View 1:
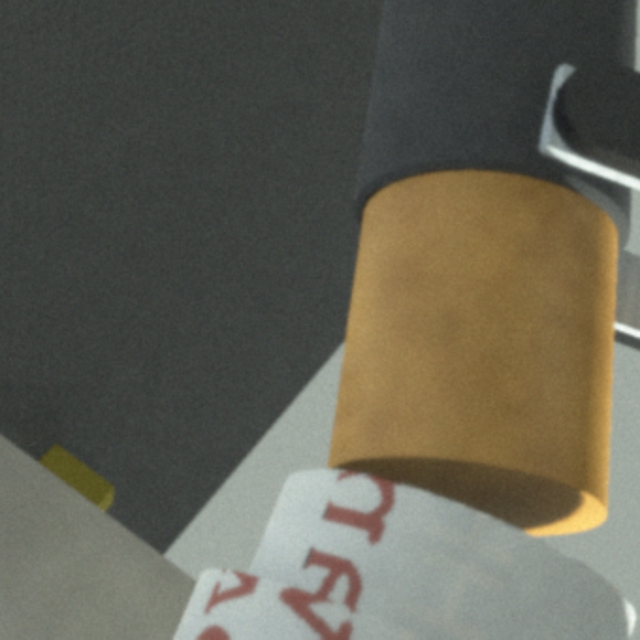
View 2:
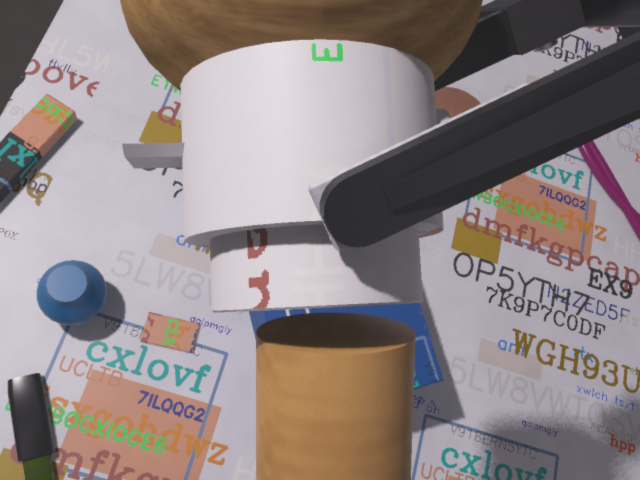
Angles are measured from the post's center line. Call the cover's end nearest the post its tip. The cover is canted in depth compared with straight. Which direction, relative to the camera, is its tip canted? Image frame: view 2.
Toward the camera
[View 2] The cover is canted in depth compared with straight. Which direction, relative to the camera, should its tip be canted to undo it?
Away from the camera
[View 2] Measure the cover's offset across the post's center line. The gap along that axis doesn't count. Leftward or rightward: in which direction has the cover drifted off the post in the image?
Leftward
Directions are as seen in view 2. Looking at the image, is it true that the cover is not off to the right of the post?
Yes
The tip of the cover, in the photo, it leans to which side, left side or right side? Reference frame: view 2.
right
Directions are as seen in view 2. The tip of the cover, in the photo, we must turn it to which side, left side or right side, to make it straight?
left
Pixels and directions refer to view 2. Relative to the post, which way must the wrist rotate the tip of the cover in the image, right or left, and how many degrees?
Left, 4 degrees
